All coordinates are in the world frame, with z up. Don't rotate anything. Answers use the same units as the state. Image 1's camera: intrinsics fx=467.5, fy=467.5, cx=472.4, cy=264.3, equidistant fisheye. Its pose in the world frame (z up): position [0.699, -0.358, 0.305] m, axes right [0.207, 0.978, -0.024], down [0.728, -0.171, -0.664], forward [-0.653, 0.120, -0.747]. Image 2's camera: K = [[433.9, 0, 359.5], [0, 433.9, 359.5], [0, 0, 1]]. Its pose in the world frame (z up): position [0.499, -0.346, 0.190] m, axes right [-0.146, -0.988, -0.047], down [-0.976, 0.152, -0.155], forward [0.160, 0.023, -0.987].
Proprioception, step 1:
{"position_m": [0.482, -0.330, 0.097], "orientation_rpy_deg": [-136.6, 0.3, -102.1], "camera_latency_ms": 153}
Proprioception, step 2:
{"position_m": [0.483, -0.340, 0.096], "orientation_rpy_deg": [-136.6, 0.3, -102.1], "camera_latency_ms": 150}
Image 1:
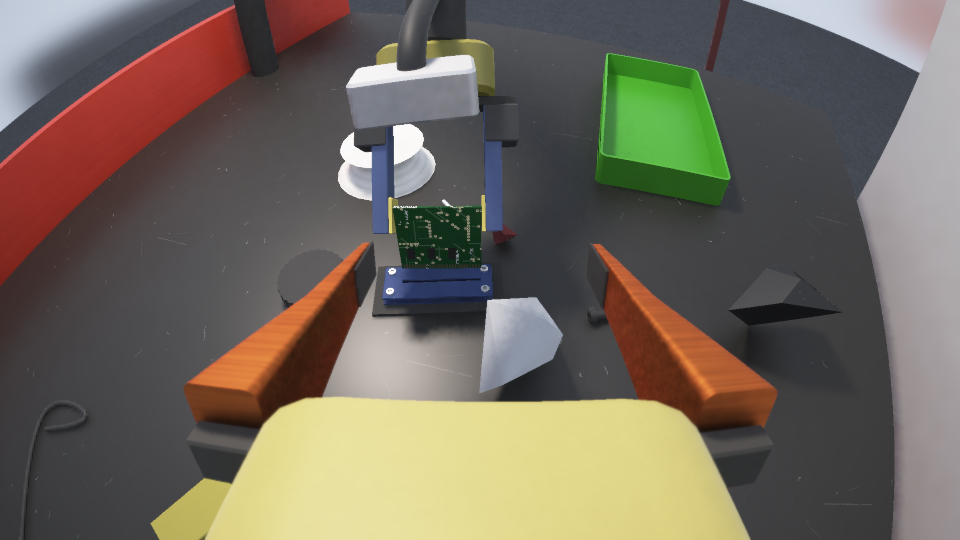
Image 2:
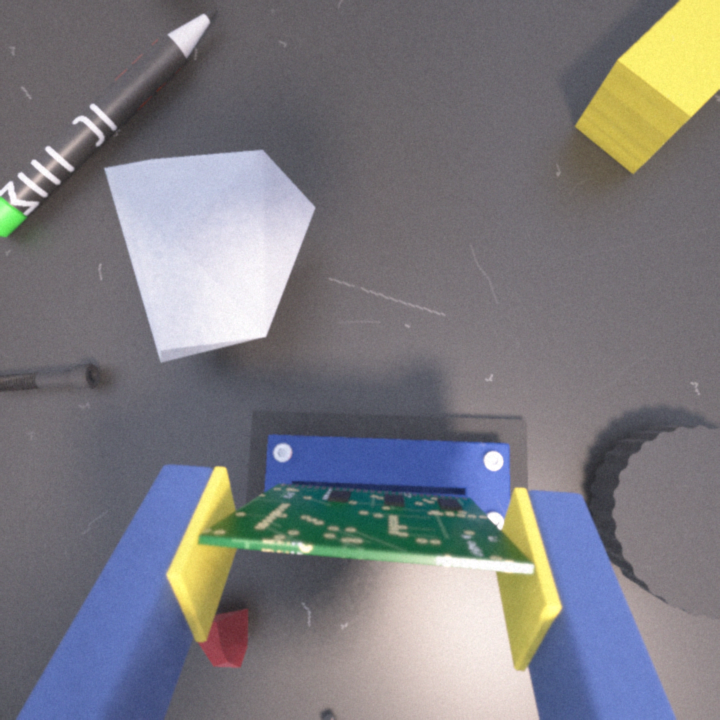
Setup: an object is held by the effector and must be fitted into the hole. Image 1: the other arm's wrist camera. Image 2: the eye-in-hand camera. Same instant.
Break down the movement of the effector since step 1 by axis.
[0.001, -0.010, -0.001]
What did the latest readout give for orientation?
[-136.6, 0.3, -102.1]
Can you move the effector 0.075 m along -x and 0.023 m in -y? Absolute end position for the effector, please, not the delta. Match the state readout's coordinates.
[0.408, -0.363, 0.096]
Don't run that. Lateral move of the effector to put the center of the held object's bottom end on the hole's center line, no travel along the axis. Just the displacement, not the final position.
[-0.001, -0.001, 0.000]
